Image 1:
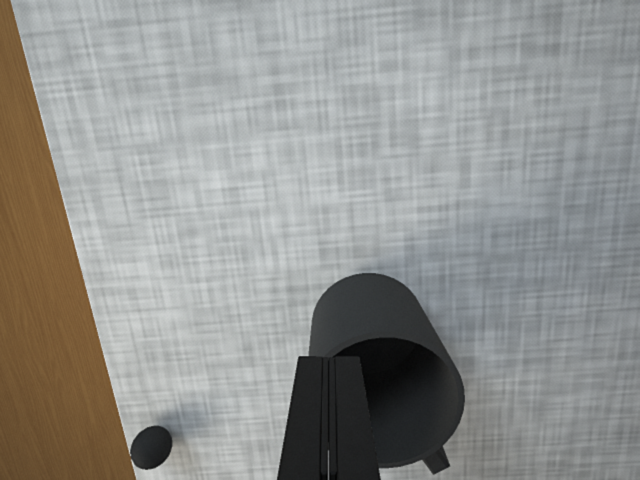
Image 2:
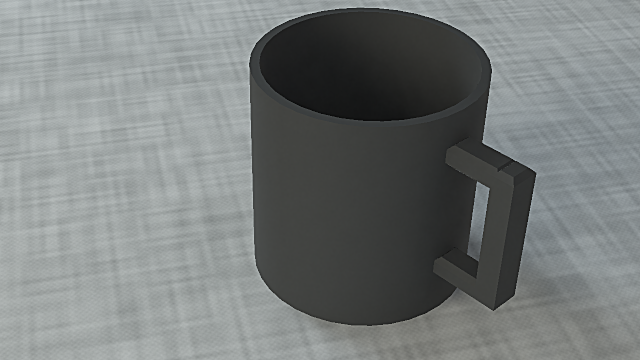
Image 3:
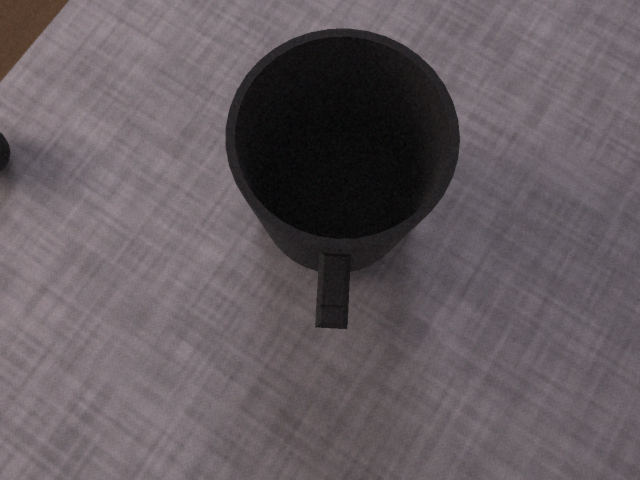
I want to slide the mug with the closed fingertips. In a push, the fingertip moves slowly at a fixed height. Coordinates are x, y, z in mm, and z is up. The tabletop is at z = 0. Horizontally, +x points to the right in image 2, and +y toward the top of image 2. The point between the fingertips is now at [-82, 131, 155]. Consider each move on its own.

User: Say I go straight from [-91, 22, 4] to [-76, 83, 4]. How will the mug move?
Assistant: It slides, and turns clockwise by about 30° (seen from above).

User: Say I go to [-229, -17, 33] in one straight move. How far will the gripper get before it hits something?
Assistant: All the way

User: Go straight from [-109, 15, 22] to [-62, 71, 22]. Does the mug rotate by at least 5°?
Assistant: Yes.

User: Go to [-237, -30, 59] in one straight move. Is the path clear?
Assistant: Yes.

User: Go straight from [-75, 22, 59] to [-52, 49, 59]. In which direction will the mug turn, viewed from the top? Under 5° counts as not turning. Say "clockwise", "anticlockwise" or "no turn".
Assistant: no turn

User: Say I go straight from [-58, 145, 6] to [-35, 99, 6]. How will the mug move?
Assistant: It slides, and turns clockwise by about 10° (seen from above).

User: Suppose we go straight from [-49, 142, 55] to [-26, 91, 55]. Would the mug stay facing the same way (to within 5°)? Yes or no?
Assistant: No

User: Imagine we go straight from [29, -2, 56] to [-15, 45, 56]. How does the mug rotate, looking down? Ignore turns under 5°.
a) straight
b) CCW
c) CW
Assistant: a

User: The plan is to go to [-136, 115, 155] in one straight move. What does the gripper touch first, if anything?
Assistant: Nothing
